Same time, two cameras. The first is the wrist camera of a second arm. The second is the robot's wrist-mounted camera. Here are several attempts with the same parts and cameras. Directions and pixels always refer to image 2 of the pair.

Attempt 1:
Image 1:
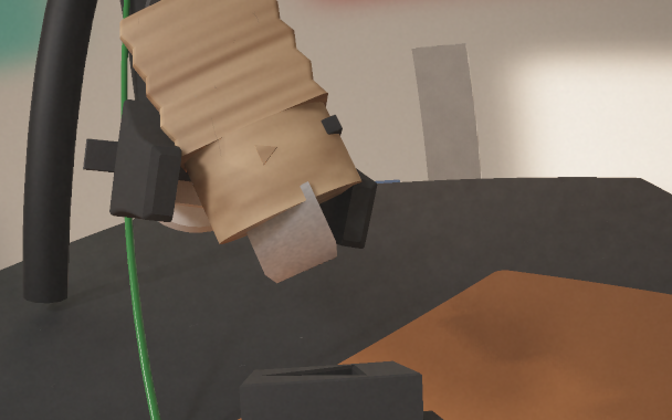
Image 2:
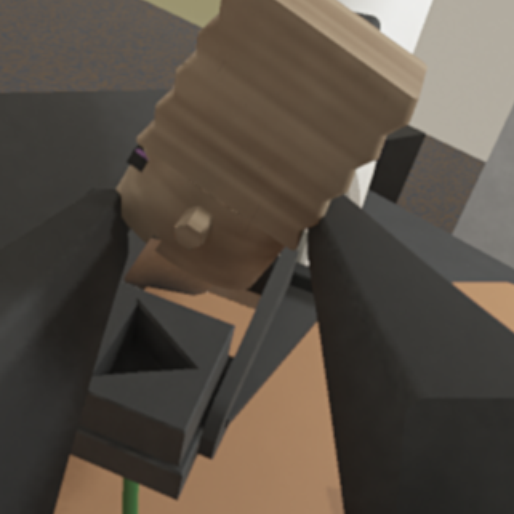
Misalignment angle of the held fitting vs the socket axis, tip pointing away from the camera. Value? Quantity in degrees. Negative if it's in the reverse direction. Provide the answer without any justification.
3
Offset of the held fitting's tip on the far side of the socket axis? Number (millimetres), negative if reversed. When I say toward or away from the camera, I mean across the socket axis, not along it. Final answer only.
2
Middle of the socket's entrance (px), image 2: (141, 346)

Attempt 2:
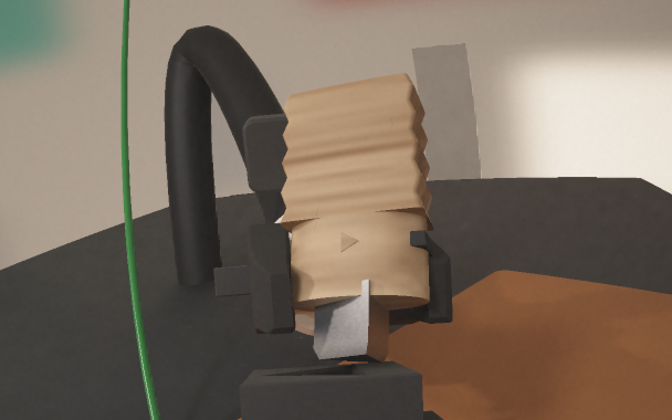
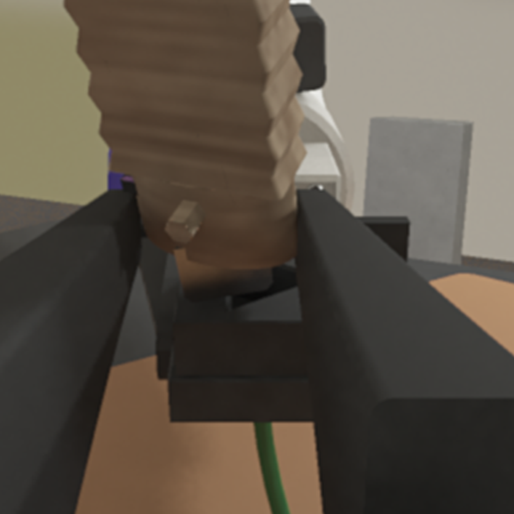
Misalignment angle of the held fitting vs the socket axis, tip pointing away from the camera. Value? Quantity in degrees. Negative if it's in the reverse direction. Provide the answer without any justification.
11
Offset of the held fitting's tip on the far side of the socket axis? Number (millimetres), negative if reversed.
-4
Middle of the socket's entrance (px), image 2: (259, 276)

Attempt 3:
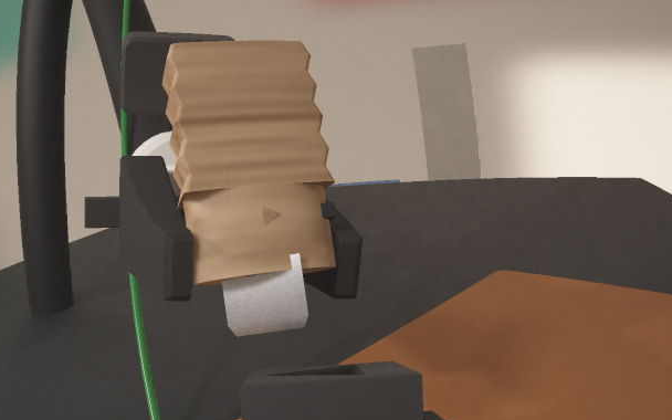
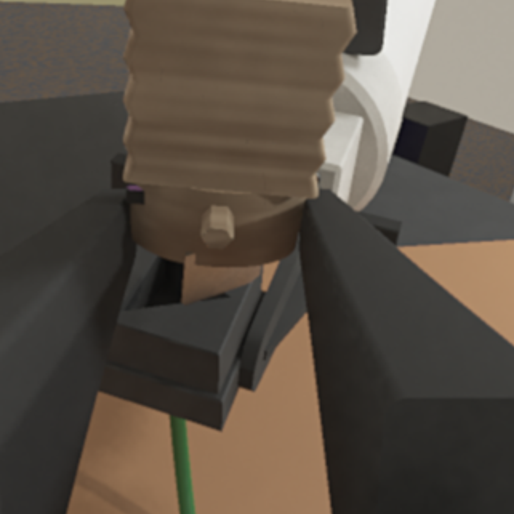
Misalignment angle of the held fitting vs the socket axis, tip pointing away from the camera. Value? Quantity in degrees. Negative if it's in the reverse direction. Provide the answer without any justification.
1
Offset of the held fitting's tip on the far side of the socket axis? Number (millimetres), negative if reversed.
-8
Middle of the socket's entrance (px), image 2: (171, 280)

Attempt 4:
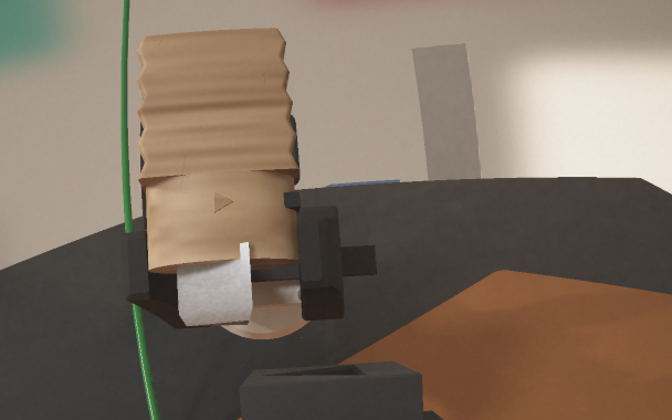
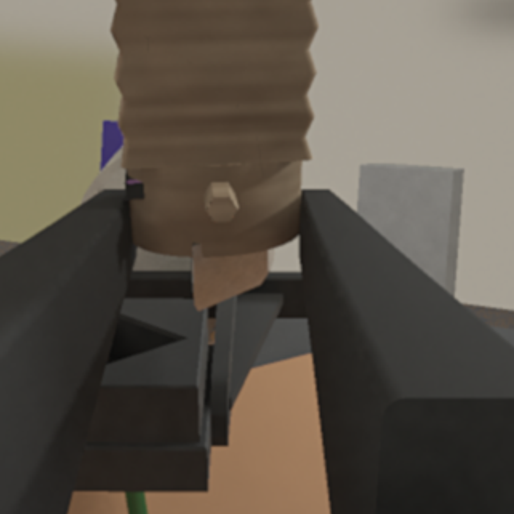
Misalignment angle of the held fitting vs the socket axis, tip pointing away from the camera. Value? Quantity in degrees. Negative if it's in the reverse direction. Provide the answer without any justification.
3
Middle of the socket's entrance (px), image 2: (120, 337)

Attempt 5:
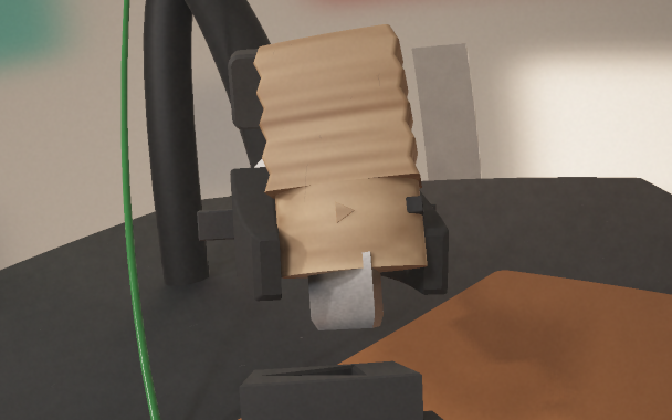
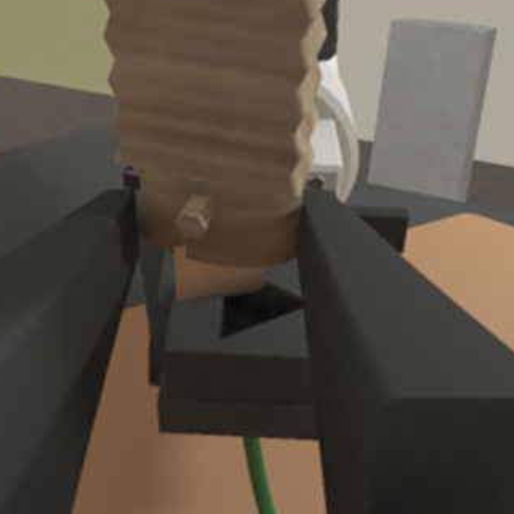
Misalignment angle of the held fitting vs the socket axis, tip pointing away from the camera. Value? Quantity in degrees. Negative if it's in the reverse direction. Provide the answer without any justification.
0
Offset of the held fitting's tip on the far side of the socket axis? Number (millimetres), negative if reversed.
-3
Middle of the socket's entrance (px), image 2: (251, 300)

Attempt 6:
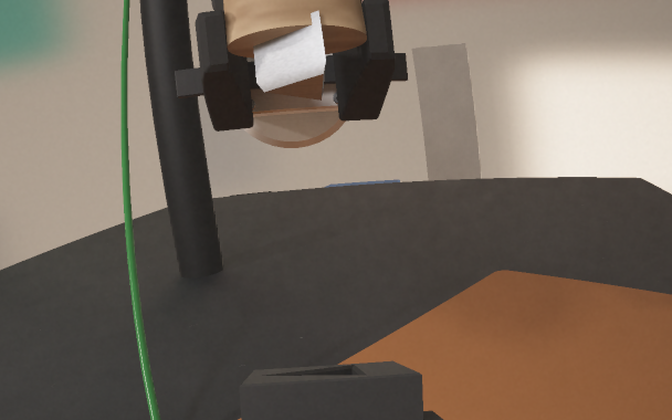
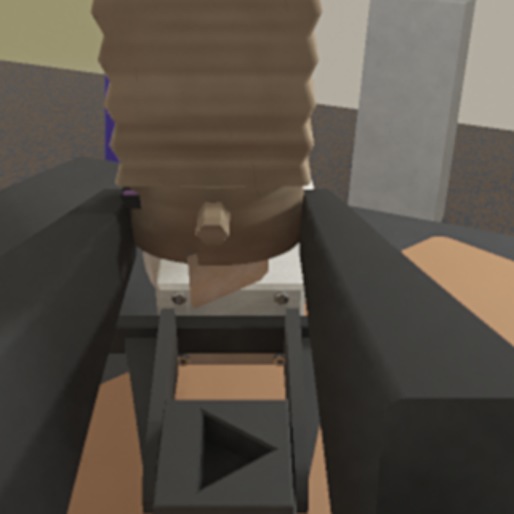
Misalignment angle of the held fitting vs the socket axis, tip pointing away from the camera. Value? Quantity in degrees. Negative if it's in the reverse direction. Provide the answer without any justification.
0
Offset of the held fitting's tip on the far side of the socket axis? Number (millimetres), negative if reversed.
0
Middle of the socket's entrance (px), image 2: (224, 449)
